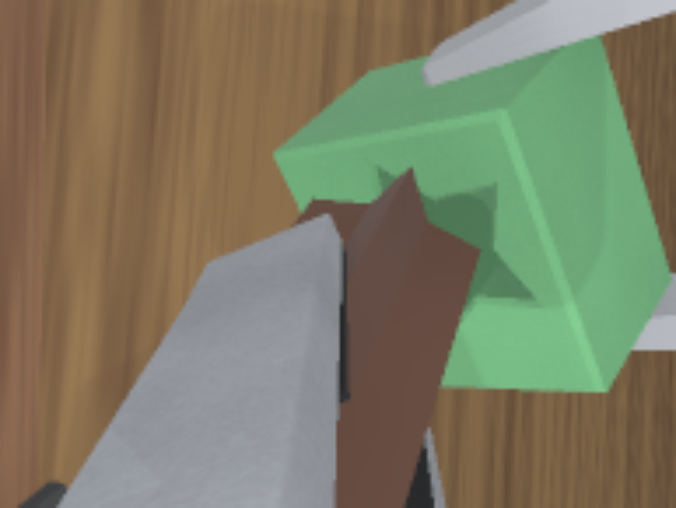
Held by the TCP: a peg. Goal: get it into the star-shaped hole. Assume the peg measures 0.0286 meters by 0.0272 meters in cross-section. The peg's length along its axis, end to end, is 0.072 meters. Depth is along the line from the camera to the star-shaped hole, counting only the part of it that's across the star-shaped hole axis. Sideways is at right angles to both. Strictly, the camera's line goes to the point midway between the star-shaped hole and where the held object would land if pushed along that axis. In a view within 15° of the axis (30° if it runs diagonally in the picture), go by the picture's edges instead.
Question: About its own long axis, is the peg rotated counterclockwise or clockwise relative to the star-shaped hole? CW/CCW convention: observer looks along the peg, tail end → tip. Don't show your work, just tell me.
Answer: counterclockwise
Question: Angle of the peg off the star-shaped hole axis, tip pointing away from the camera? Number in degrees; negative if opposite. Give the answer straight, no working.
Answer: 20
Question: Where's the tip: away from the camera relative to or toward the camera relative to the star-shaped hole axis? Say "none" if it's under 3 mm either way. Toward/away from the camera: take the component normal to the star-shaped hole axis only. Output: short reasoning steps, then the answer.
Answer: Tip at [389, 248], star-shaped hole at [437, 254]
Gap along the axis ≈ 11.4 mm
Pushed straight in, it lands at [422, 212]
Its miss has a component of 21.0 px toward the camera
Scale that way ≈ 4.14 px/mm
Offset = 21.0 / 4.14 = 5.1 mm
Final answer: toward
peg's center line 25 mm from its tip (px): [353, 321]
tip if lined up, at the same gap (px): [406, 291]
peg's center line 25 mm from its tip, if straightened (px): [305, 339]
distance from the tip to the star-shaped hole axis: 8.5 mm
